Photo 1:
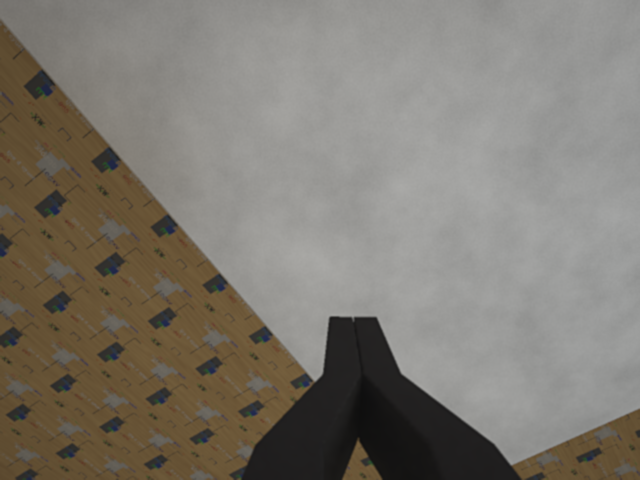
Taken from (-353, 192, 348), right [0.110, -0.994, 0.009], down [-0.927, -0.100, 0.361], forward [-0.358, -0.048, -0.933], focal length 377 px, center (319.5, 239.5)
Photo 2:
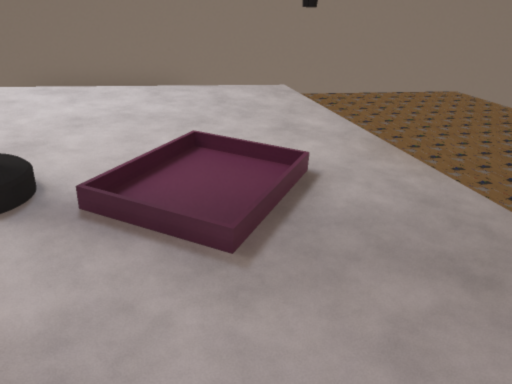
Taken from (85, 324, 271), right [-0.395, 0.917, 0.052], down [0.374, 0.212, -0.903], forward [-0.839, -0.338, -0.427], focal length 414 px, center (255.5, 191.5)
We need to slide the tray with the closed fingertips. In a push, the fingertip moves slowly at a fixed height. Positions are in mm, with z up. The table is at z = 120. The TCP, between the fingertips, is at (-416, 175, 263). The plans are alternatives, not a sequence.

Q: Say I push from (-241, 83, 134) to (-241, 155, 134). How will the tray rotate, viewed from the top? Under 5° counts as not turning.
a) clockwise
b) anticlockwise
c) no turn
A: a

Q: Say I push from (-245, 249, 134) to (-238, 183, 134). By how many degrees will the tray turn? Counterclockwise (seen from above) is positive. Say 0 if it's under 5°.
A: 18

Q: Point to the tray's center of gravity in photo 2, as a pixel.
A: (208, 181)

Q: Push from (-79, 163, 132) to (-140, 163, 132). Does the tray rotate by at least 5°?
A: No

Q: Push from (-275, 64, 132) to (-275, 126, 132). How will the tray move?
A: It slides, and turns clockwise by about 15° (seen from above).

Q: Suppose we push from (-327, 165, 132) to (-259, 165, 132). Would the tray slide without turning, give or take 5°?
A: Yes.

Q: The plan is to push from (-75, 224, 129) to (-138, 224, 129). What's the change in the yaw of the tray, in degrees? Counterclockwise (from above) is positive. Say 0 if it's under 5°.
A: 10

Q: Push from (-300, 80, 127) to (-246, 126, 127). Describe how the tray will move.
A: It slides, and turns clockwise by about 10° (seen from above).

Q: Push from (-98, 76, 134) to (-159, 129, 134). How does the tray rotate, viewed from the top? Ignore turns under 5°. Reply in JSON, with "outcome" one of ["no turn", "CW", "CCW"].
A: {"outcome": "CCW"}

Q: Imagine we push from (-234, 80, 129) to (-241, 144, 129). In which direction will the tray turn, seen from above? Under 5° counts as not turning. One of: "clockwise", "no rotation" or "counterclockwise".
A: clockwise
